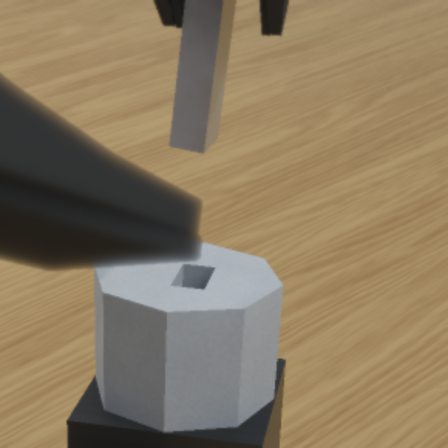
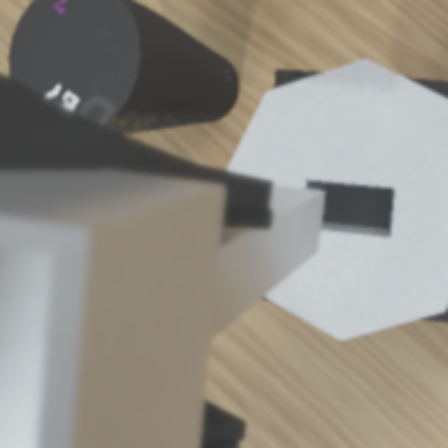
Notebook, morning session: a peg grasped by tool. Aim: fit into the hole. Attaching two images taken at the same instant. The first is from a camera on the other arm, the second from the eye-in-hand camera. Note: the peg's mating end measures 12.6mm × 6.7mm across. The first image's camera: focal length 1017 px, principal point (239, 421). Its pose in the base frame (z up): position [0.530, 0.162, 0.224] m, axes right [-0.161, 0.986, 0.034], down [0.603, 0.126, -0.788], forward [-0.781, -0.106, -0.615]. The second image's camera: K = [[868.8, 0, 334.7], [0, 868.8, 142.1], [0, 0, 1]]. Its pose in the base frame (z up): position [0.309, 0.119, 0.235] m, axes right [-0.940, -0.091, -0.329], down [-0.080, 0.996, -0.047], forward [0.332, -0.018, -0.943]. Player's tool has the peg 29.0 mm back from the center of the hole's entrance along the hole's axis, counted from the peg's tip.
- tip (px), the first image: (194, 142)
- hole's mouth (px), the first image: (193, 276)
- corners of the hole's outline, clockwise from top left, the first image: (183, 263), (215, 267), (204, 289), (170, 285)
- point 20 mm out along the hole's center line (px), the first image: (197, 182)
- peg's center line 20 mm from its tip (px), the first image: (207, 33)
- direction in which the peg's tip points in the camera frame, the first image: [-0.14, 0.85, 0.50]
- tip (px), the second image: (266, 213)
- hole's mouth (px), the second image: (348, 208)
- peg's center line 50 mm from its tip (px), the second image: (19, 335)
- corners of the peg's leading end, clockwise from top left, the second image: (215, 176), (324, 191), (318, 251), (209, 235)
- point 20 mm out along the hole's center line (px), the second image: (319, 214)
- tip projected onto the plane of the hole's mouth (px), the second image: (319, 204)
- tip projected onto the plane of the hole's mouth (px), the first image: (189, 283)

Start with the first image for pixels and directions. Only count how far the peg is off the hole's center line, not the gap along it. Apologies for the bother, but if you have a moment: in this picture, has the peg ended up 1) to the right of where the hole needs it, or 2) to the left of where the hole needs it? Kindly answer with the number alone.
2

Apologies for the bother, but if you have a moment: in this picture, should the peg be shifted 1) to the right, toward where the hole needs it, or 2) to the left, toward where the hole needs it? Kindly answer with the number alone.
1

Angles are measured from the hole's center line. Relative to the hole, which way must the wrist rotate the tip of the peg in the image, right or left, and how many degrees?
Right, 5 degrees

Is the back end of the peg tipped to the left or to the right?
right

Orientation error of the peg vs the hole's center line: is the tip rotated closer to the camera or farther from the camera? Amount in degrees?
farther, 1°

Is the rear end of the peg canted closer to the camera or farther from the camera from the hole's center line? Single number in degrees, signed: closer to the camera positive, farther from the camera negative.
1

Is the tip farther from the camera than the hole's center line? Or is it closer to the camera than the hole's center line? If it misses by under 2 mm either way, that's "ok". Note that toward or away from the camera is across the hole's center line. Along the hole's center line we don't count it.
closer

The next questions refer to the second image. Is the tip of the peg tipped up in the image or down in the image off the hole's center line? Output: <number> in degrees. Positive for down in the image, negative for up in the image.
-5

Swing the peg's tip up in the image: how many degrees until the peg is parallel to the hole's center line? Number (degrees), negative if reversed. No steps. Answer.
-5
